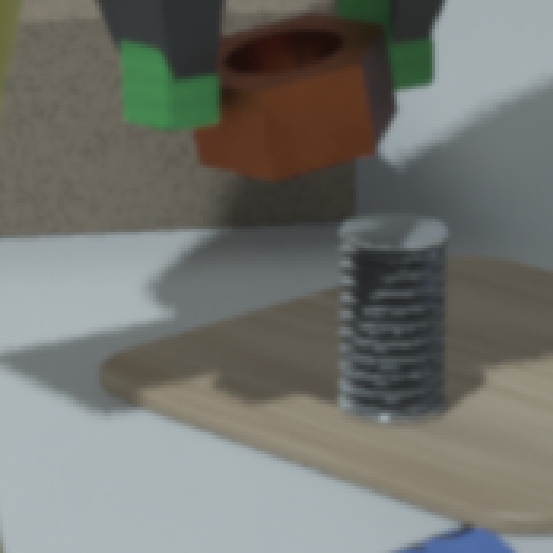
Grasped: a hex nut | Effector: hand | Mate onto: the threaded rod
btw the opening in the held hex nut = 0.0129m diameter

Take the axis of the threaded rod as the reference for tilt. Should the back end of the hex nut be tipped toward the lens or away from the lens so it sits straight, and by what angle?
Away from the lens, 7°
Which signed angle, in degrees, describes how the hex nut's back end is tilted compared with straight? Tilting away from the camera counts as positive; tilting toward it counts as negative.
-7°
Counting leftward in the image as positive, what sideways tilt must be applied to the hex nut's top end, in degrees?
-10°
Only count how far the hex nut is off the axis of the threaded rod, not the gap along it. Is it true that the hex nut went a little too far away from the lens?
No
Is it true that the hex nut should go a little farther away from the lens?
Yes
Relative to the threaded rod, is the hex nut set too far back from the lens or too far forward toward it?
Too far forward toward the lens, 4.8 mm.
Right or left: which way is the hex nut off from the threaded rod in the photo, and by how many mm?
Left, 10.1 mm
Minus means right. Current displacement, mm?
10.1 mm
